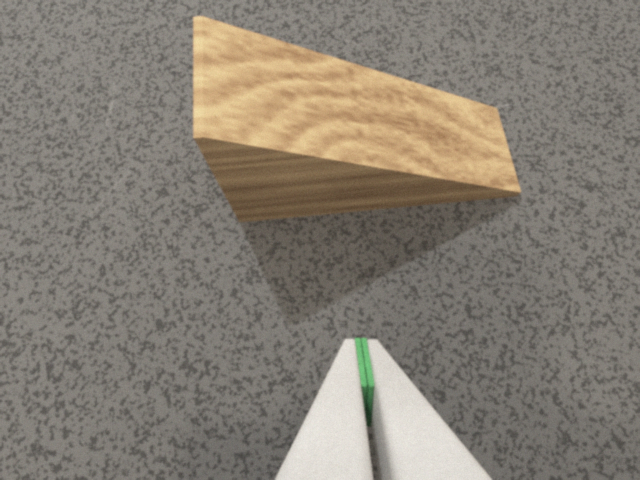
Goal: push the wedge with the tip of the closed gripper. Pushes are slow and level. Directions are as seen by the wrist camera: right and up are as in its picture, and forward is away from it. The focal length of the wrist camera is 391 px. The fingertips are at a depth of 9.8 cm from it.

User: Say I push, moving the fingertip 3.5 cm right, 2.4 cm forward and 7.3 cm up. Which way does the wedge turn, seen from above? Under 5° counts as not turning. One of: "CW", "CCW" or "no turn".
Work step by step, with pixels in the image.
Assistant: The push goes from [359, 357] to [463, 100].
In the image, it goes mostly up.
The center of mass is at [335, 141]. Projected to the push's height, it's at [334, 147].
The push's line passes right of the center of mass.
Pushing up, right of the center of mass, turns it counterclockwise.
Answer: CCW
